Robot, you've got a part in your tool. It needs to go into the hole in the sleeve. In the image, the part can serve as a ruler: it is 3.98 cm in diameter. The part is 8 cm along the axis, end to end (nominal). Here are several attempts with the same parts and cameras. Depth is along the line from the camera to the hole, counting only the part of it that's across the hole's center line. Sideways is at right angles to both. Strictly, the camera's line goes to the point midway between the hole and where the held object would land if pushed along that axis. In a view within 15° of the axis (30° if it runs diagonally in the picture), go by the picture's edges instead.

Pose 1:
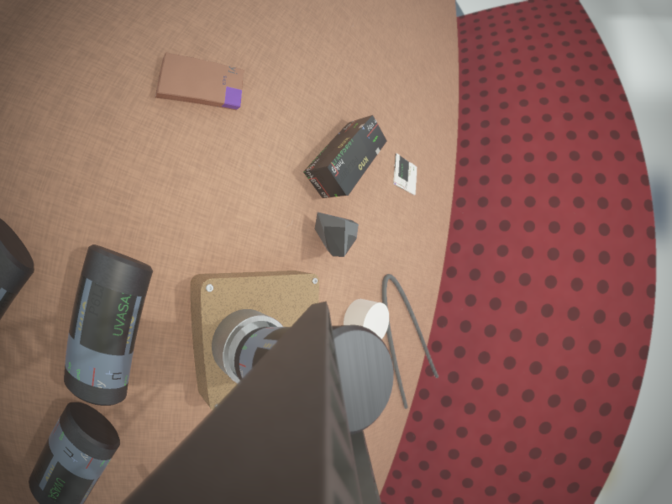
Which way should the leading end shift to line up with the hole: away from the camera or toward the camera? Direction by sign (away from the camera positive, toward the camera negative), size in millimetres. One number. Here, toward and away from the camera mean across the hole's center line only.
2.4
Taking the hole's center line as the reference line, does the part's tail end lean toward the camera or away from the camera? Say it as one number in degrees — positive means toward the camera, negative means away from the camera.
17
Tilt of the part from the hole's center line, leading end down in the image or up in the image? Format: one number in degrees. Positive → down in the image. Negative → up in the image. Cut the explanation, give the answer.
7
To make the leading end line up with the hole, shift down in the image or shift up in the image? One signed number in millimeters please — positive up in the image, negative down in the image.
1.5
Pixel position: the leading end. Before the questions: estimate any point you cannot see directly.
(266,361)
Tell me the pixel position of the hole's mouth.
(258,352)
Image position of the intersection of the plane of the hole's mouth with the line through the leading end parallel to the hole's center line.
(254,352)

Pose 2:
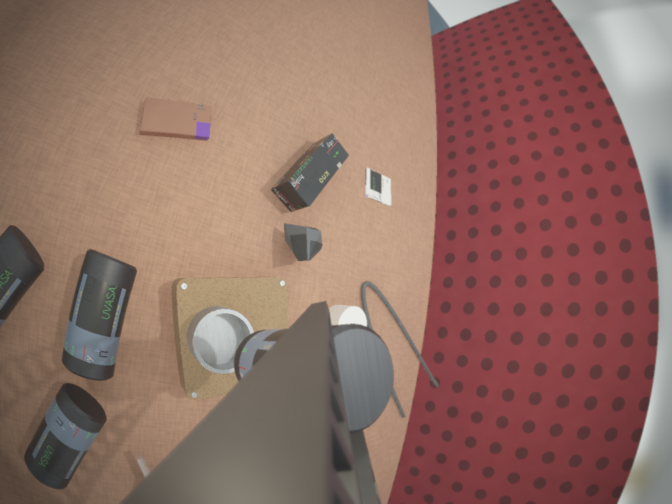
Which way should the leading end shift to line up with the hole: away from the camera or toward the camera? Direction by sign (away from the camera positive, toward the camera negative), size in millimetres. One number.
-7.7
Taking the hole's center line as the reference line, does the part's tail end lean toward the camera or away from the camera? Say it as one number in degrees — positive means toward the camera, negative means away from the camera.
10
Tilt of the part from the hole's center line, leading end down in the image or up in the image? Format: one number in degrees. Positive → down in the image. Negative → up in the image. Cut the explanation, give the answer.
6
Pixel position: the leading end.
(266,364)
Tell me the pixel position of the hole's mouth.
(225,342)
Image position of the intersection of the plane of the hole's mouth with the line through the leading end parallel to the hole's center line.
(234,346)

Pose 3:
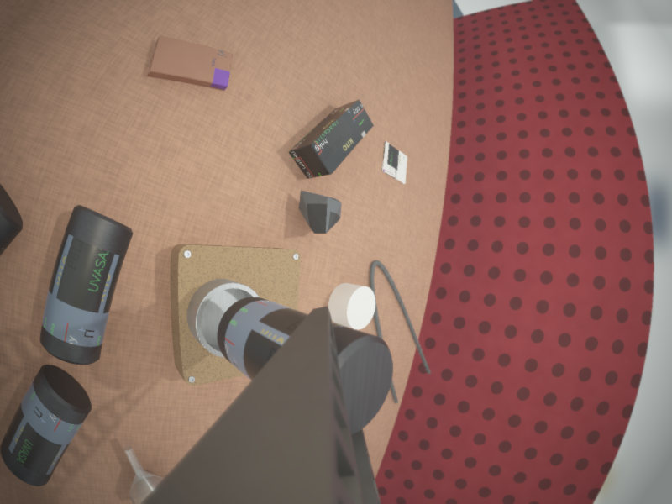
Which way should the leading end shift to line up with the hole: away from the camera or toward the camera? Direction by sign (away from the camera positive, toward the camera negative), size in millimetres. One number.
0.0
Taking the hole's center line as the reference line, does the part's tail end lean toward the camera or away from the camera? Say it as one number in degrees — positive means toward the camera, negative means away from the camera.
0
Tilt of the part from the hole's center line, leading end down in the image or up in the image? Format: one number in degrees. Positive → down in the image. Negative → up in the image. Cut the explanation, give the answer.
0
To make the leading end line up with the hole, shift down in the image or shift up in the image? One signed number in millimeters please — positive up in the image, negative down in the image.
0.0
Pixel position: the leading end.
(249,331)
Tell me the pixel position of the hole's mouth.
(232,321)
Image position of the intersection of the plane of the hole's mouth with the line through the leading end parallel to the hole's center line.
(232,321)

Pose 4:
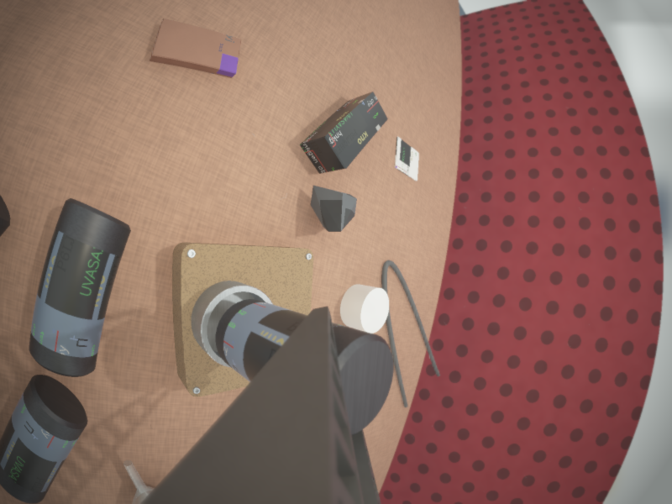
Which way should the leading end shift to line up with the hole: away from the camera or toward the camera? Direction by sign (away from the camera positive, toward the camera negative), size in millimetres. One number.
-2.8
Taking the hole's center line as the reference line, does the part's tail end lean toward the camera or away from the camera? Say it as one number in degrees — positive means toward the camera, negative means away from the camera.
-1
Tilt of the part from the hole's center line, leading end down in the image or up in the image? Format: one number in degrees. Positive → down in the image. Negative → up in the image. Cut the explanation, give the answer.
2
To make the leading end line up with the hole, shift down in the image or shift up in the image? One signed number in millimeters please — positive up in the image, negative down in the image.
1.3
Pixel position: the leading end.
(247,334)
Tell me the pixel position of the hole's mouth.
(241,328)
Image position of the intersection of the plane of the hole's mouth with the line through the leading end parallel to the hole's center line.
(244,332)

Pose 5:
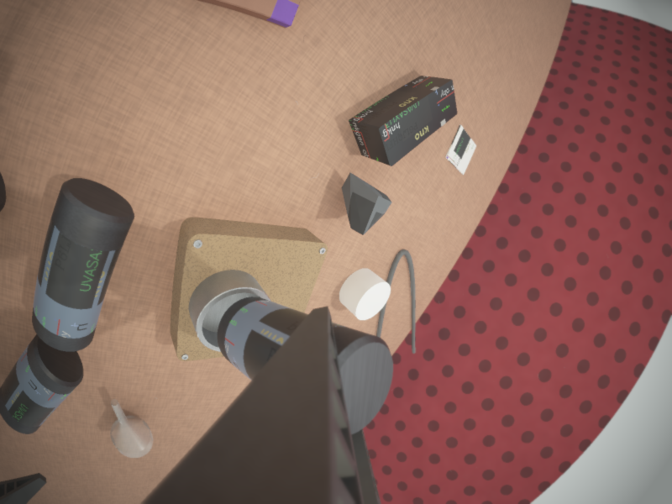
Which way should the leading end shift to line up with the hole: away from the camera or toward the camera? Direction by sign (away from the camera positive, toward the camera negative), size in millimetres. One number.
-0.7
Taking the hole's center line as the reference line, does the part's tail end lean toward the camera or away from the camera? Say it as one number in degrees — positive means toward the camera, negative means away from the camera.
20
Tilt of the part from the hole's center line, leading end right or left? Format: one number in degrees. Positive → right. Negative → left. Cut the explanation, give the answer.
-15
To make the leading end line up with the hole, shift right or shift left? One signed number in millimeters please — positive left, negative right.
3.6
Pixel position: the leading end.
(249,331)
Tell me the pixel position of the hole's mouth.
(236,322)
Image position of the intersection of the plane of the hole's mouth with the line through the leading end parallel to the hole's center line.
(242,320)

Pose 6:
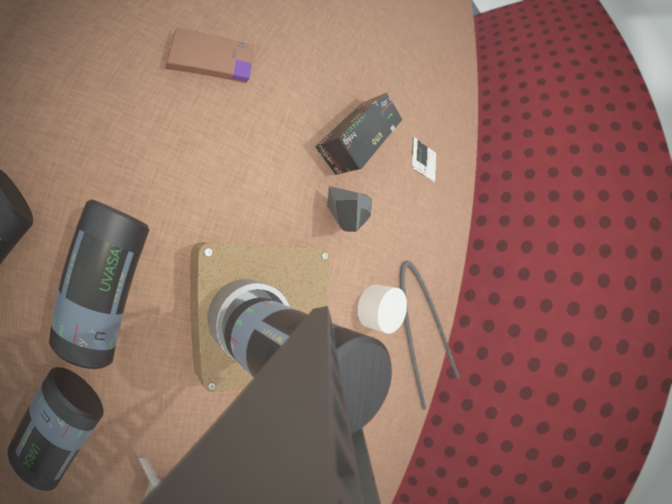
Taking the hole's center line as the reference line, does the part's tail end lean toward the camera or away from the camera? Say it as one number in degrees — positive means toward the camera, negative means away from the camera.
0
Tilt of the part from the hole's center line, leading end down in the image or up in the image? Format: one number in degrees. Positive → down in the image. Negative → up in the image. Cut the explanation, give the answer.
0
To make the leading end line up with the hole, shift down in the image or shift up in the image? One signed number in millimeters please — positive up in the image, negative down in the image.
3.2
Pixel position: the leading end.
(256,331)
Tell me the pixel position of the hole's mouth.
(256,324)
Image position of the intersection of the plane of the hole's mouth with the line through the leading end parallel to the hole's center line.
(255,330)

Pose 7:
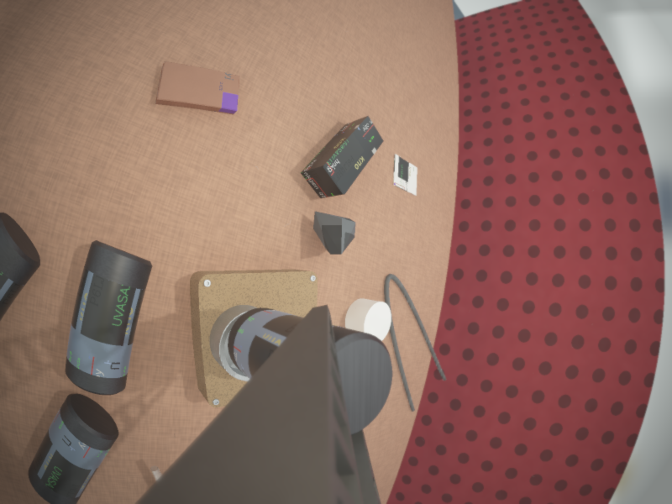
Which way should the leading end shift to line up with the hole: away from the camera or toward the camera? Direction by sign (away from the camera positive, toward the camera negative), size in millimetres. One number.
8.9
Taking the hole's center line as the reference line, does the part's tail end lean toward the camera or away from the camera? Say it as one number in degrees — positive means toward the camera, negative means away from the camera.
6
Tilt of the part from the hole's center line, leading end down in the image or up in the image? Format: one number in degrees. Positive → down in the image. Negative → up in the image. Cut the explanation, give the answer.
1
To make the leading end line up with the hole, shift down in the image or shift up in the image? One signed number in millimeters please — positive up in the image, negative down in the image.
-4.3
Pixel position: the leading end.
(260,341)
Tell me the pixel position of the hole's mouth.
(254,346)
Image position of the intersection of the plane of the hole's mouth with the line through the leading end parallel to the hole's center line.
(247,334)
